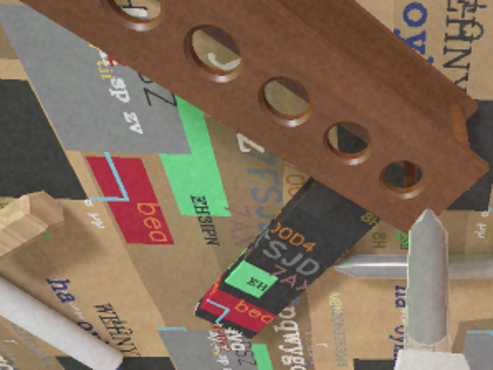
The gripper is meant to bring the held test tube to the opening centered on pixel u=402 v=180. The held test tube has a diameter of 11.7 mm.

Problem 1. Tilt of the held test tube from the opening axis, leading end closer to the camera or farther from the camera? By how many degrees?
Farther, 1°

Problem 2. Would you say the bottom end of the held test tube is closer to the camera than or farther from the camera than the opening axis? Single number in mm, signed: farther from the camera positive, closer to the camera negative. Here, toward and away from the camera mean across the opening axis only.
7

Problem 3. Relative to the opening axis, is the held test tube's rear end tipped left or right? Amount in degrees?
Left, 2°

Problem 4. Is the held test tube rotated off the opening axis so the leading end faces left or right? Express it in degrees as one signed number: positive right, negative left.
2
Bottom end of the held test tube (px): (428, 212)
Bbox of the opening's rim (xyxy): [382, 163, 423, 195]
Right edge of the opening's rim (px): (423, 179)
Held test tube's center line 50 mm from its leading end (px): (427, 339)
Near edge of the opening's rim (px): (402, 163)
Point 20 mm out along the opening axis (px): (402, 221)
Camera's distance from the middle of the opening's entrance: 17.2 cm
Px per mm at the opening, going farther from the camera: 2.6

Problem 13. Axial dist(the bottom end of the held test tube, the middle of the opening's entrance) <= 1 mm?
No
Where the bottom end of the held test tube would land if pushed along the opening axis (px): (427, 196)
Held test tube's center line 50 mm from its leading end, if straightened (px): (434, 340)
